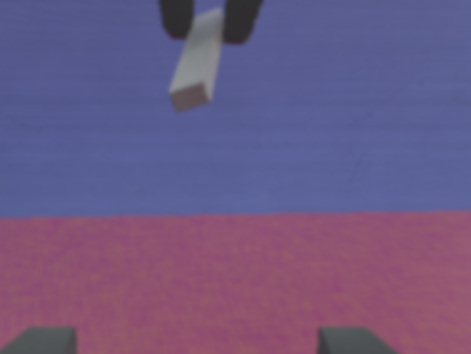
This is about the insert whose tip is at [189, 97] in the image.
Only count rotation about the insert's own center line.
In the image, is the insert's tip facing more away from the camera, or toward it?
Toward
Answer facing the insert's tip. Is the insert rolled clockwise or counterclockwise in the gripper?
Counterclockwise
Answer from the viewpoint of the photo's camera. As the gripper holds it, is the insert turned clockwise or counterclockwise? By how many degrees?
24.0 deg counterclockwise
